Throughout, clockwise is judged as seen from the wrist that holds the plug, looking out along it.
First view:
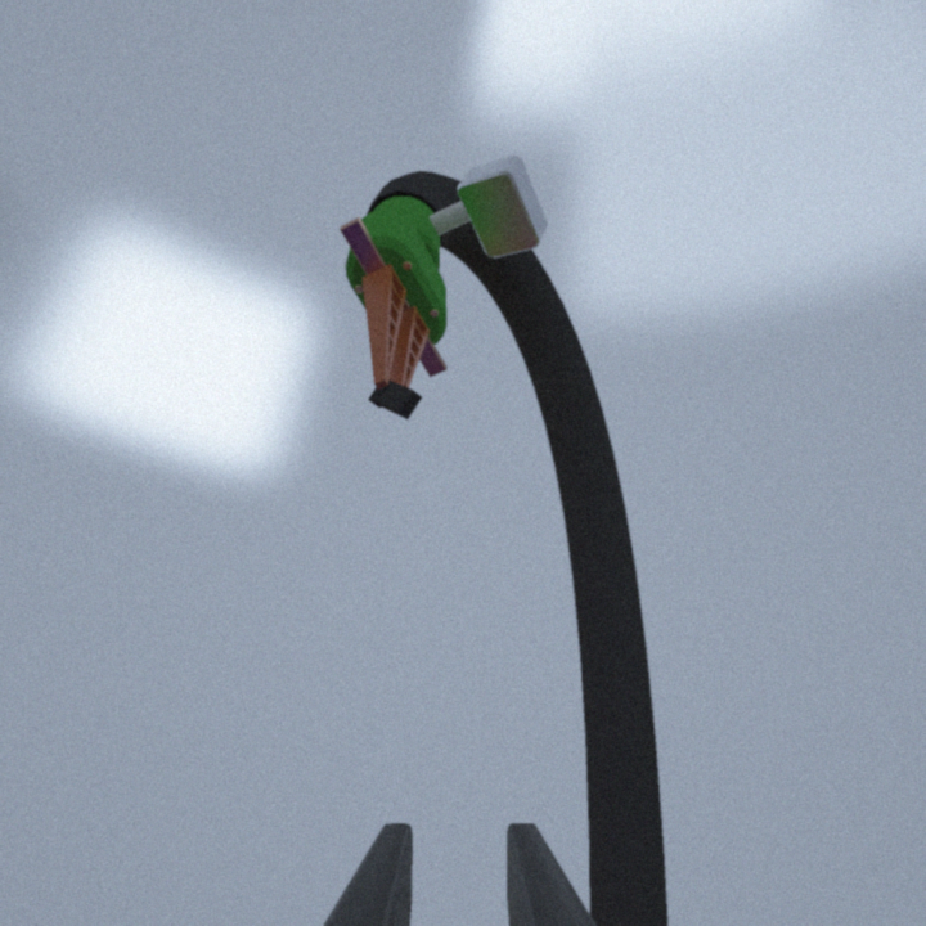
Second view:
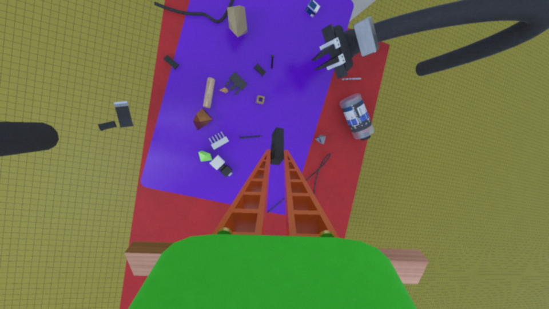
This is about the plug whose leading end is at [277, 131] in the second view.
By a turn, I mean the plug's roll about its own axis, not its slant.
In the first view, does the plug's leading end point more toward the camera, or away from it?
Toward
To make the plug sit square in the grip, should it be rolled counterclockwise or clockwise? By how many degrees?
Counterclockwise, 18°
